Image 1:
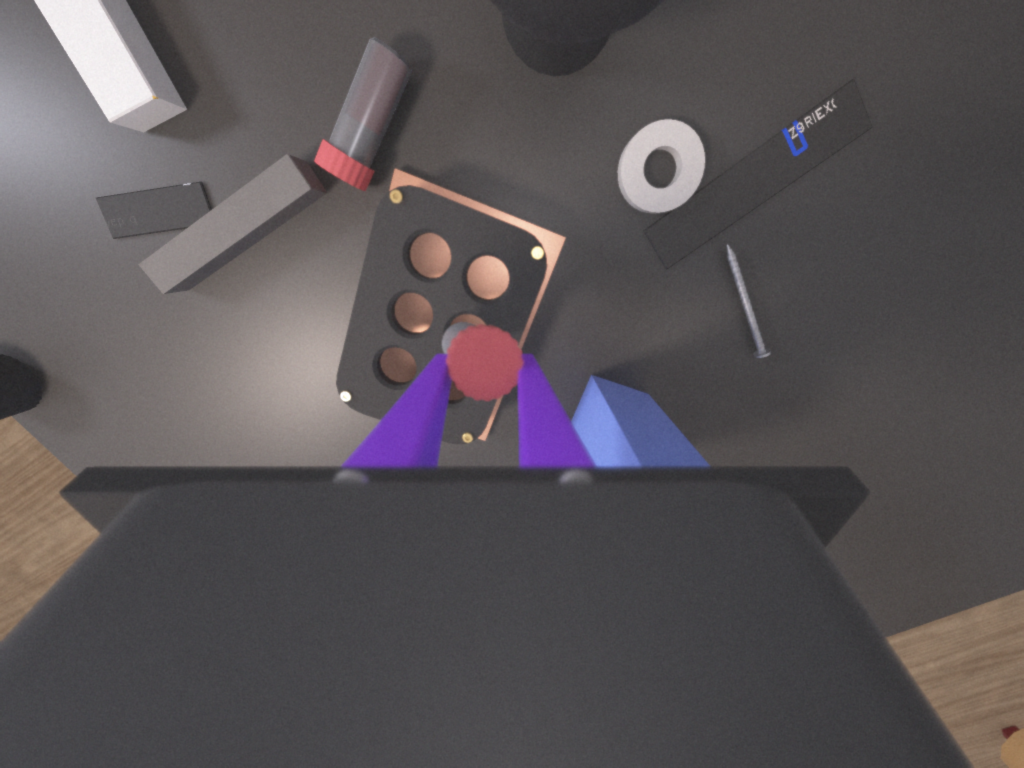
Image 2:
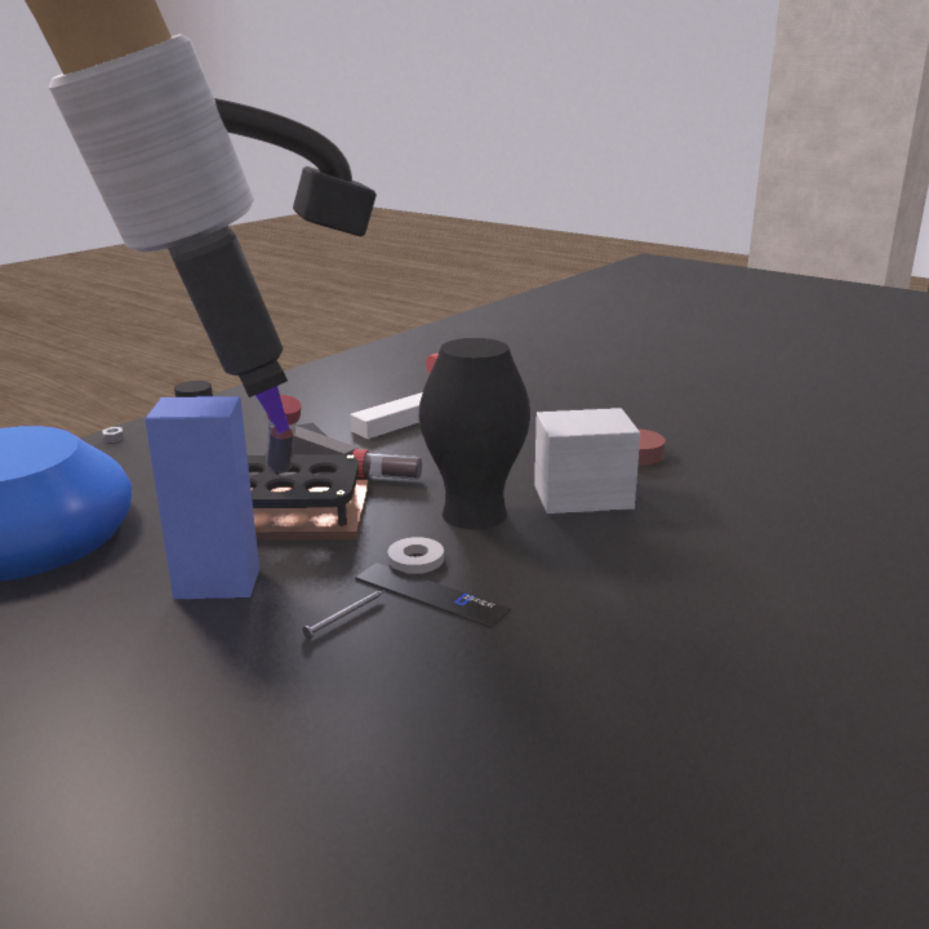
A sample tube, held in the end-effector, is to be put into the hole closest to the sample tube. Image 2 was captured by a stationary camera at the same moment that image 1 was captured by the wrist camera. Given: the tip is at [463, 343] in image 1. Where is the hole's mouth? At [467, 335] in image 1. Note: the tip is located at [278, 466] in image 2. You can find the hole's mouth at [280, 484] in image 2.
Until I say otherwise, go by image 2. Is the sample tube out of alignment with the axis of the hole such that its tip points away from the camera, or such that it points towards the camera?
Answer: Away
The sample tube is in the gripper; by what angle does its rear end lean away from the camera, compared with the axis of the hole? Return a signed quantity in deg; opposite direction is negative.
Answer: -15
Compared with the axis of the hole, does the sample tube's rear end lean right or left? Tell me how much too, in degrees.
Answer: 8° right
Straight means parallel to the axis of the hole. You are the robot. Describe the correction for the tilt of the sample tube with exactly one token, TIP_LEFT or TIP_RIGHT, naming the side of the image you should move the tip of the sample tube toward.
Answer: TIP_RIGHT
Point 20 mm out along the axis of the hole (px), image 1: [459, 349]
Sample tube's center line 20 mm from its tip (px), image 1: [472, 351]
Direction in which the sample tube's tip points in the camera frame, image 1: [-0.25, -0.22, 0.94]
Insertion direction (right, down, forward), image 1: [0.02, -0.33, 0.94]
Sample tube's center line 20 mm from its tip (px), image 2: [281, 437]
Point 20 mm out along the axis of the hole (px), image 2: [277, 452]
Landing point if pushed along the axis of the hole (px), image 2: [280, 484]
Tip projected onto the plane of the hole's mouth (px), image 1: [467, 335]
